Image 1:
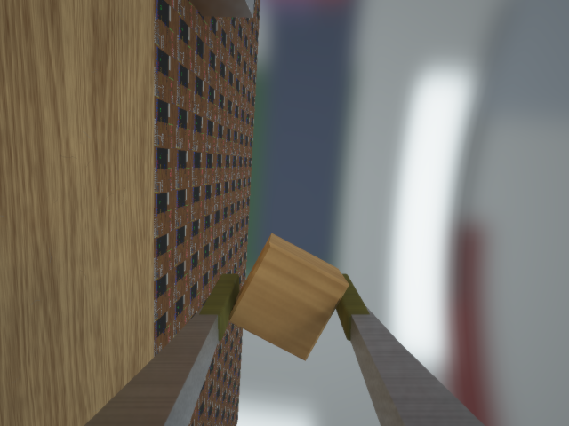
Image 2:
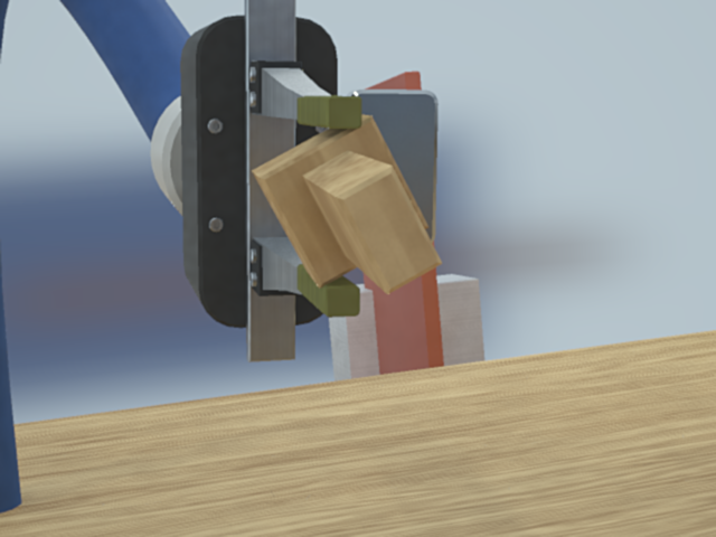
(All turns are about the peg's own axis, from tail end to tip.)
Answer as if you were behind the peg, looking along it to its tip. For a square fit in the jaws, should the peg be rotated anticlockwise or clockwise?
Anticlockwise

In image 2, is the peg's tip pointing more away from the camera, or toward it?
Toward

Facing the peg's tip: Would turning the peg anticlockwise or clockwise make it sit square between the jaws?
Clockwise

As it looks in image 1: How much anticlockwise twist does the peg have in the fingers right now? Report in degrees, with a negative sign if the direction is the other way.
-28

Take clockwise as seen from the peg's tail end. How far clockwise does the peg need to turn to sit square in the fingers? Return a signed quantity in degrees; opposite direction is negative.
-28
